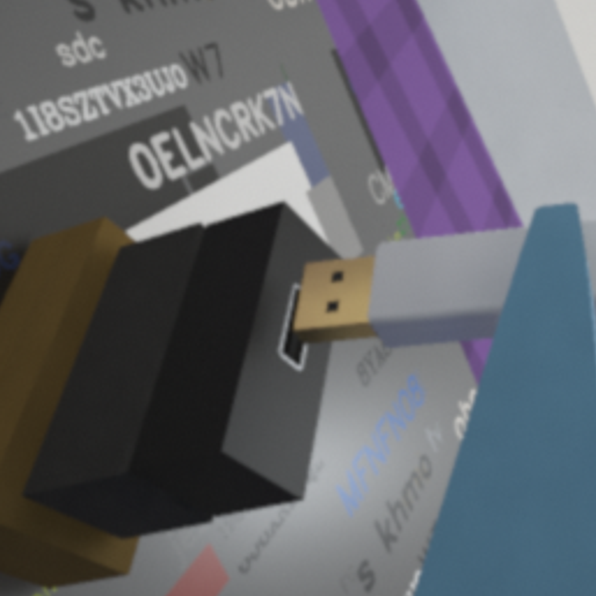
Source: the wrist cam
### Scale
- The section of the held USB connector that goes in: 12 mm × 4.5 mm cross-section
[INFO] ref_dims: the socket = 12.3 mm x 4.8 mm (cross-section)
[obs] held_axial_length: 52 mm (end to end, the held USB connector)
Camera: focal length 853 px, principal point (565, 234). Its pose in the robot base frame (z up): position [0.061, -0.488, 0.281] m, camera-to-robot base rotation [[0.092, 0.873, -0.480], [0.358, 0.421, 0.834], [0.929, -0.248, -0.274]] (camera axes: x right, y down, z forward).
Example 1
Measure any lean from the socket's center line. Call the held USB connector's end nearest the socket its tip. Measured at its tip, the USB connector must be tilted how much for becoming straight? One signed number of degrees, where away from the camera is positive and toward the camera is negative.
+10°
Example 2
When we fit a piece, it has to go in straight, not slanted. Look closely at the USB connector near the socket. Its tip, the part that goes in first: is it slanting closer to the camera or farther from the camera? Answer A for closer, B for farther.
A
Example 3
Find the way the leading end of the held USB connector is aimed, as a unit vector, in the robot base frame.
[-0.04, -0.23, -0.97]
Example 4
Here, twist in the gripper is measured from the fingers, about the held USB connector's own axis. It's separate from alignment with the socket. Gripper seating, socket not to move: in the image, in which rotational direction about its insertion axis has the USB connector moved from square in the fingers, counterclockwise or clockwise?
Counterclockwise
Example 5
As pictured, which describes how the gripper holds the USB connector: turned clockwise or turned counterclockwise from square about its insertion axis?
It's held turned counterclockwise from square.
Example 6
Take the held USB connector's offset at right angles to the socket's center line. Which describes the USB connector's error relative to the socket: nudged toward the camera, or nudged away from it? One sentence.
It's nudged toward the camera.
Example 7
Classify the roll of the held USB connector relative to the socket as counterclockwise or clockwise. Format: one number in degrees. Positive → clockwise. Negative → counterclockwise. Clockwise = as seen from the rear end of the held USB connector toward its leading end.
-2
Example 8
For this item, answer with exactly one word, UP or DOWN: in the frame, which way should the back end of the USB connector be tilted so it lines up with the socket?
UP
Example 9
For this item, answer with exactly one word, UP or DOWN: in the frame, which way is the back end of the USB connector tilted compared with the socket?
DOWN
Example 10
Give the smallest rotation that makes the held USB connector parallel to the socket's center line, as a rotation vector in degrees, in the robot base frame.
[13, -3, 0]
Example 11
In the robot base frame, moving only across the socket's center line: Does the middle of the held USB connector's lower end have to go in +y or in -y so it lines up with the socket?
+y
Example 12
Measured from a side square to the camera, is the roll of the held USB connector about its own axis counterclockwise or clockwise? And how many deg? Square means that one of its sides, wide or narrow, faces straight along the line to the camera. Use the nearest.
Clockwise, 34 deg
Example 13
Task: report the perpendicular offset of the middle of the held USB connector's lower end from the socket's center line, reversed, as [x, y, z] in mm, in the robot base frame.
[1.1, 4.5, 0.0]
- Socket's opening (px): (297, 326)
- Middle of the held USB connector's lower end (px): (304, 303)
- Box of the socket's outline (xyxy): [280, 286, 313, 367]
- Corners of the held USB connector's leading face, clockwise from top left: (304, 262), (315, 278), (303, 345), (291, 330)
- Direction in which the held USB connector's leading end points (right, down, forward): [-0.99, 0.11, 0.10]
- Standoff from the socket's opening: 4.4 mm
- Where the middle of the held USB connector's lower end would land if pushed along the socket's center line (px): (279, 309)
